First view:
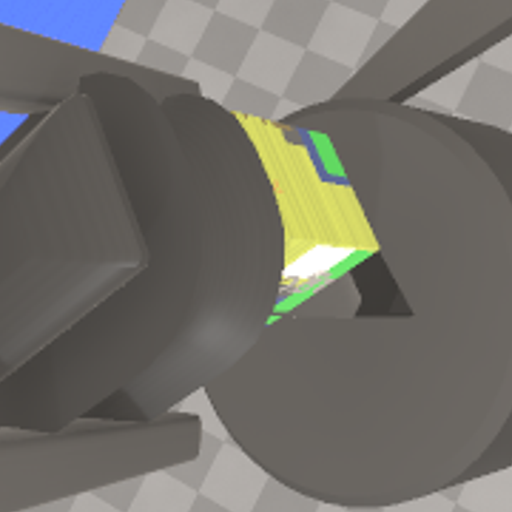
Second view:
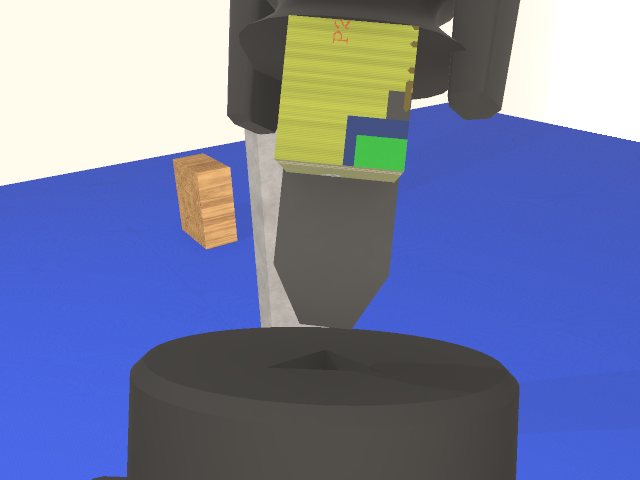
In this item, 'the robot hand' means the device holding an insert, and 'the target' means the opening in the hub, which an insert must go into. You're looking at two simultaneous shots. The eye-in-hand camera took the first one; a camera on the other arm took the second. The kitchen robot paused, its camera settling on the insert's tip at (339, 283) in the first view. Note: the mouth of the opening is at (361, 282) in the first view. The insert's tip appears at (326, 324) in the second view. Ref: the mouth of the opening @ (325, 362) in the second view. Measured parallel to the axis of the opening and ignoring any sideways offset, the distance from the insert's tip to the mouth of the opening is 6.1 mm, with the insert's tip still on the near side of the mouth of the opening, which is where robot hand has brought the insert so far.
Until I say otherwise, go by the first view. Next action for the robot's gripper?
Swing the insert's tail end 3° down in the image and 2° towards the camera, pivoting on its tip. Then push it straight in.
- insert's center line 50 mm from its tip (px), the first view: (84, 263)
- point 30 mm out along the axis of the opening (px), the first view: (239, 285)
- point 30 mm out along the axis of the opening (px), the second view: (331, 175)
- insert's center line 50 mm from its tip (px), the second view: (357, 14)
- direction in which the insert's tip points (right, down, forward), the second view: [-0.10, 0.99, 0.01]
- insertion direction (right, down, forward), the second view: [-0.03, 1.00, 0.01]
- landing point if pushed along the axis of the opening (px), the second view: (324, 362)
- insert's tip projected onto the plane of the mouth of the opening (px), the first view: (361, 282)
